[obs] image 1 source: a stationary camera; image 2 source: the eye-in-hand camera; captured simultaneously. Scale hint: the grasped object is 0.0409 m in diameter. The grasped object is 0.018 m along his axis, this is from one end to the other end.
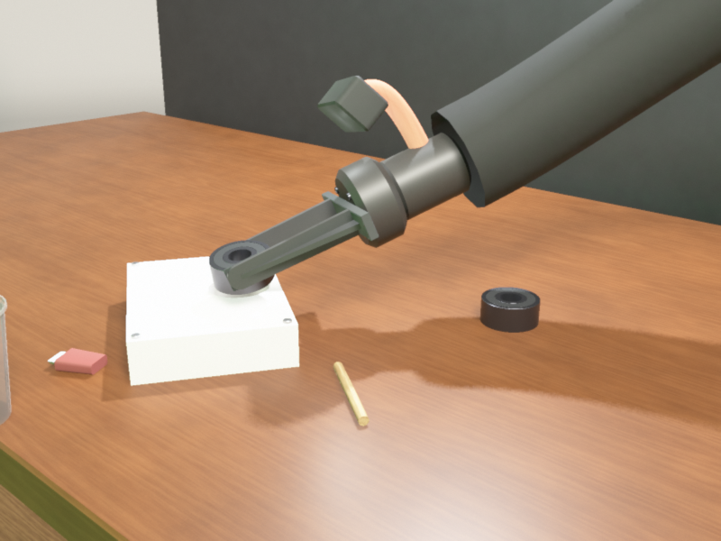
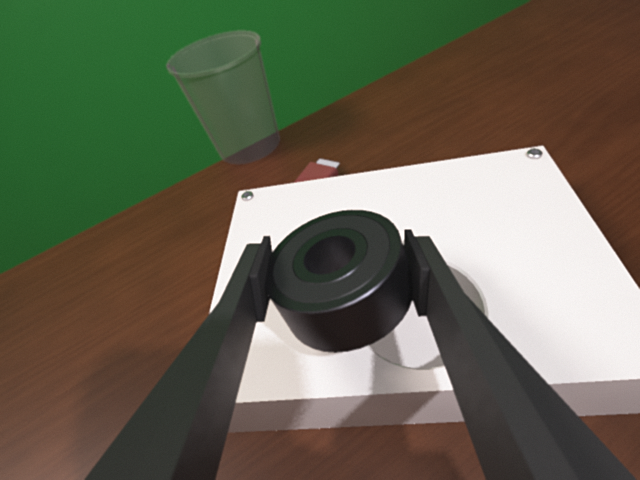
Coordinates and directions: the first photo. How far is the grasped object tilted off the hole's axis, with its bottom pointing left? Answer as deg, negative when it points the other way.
-7

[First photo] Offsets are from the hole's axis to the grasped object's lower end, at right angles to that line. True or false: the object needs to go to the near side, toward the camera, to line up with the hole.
False

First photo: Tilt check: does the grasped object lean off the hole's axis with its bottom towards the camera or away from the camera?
away

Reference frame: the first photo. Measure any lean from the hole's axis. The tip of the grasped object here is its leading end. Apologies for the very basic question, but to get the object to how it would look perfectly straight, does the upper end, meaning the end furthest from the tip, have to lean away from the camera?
Yes
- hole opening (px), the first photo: [238, 285]
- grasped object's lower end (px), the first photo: [244, 278]
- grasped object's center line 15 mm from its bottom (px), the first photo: [240, 258]
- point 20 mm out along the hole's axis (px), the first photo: [237, 258]
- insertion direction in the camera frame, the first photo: [0.00, 0.94, 0.35]
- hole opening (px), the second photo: [417, 306]
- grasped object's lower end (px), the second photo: [347, 294]
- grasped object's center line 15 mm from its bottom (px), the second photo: [332, 260]
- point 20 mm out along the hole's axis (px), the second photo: [416, 269]
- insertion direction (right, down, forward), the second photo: [0.20, 0.66, 0.72]
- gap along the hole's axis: 13.4 mm
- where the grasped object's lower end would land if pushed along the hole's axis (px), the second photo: [353, 316]
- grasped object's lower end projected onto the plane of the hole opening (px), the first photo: [245, 296]

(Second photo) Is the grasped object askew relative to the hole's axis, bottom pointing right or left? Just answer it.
right

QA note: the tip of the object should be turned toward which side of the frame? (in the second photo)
Left
